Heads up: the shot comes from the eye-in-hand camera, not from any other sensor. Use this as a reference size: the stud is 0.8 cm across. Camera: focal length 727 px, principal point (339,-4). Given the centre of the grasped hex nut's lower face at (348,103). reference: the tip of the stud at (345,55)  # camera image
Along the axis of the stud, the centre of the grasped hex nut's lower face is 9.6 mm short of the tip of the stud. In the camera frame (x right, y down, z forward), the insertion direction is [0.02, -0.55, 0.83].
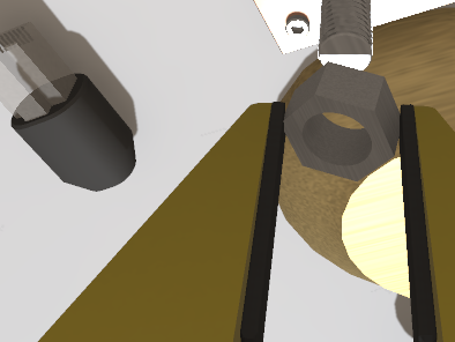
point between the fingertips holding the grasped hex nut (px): (342,116)
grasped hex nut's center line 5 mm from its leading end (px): (340,129)
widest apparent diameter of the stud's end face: 54 px
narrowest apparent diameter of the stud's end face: 42 px
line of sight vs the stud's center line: 38 degrees
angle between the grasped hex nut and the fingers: 13 degrees
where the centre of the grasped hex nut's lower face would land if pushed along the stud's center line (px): (349,58)
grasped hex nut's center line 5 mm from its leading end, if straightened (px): (348,130)
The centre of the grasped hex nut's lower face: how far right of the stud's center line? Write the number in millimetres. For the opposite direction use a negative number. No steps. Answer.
0.6
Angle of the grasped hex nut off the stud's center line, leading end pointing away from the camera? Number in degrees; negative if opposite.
-1
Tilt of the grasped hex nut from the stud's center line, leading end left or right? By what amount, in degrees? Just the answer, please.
right, 13 degrees
